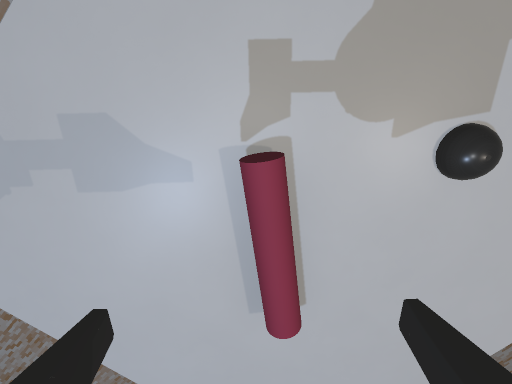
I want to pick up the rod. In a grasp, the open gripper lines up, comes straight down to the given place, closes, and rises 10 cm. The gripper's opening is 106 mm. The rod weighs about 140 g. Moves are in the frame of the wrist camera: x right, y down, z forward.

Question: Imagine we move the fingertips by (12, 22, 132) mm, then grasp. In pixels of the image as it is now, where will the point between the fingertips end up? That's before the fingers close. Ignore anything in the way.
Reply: (269, 268)

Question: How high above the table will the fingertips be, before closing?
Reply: 19 mm

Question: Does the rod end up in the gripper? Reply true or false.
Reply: true

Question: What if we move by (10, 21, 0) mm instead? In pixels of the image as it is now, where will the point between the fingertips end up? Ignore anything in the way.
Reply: (283, 375)

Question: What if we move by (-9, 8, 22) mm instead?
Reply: (236, 309)

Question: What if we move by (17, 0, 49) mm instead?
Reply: (287, 273)
